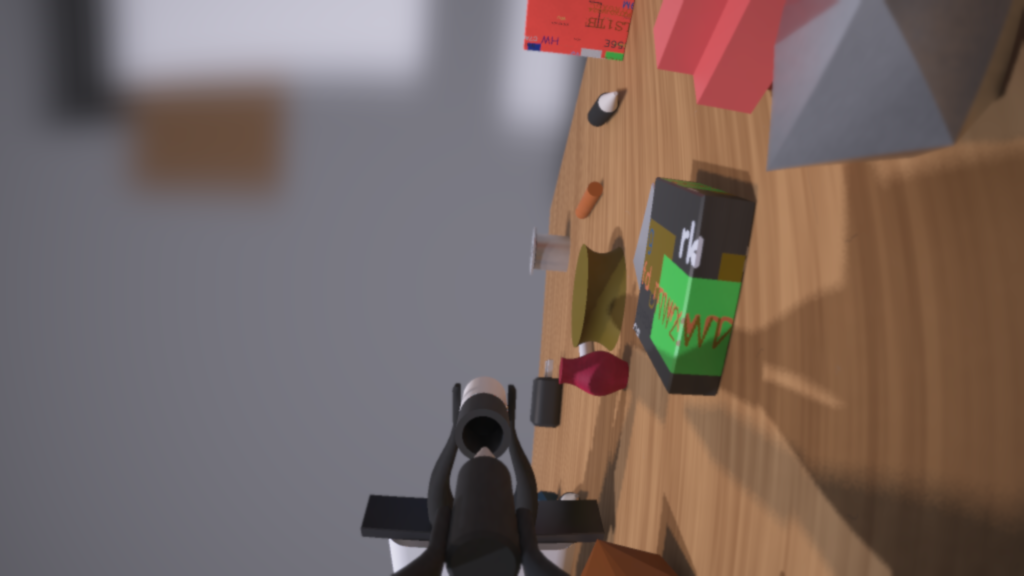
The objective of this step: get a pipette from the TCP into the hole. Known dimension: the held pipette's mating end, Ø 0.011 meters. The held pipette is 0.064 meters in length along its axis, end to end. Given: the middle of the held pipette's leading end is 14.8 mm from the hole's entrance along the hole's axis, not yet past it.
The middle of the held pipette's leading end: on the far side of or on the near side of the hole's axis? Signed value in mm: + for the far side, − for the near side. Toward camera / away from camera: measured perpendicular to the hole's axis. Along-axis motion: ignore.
0.0

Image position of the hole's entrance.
(482, 435)

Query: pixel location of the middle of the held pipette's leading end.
(484, 450)

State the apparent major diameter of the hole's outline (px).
42 px

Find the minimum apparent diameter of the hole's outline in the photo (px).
39 px

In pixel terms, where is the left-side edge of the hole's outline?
(462, 435)

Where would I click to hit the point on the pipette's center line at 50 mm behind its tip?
(483, 529)

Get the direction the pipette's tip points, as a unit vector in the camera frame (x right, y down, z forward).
[-0.04, -0.01, 1.00]

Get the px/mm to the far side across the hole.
3.1

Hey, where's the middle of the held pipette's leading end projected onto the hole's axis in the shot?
(482, 450)

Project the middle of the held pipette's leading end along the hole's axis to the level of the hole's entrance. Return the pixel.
(485, 436)

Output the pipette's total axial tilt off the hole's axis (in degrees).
0.2 degrees
